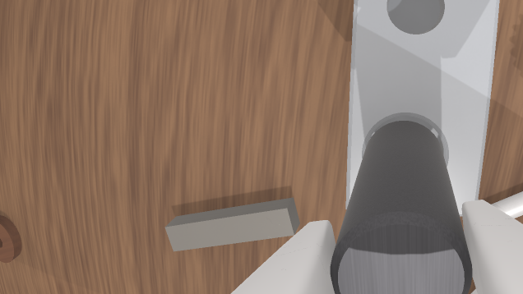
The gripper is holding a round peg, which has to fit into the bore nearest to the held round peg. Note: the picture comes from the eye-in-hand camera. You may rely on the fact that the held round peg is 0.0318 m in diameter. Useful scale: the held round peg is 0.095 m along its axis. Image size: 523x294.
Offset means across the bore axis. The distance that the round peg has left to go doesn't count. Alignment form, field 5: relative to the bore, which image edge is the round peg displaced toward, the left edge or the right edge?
Left edge
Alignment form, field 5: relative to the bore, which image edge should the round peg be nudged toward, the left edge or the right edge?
Right edge
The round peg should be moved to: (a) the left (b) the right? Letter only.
b
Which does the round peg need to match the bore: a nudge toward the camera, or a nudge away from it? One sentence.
It needs a nudge away from the camera.
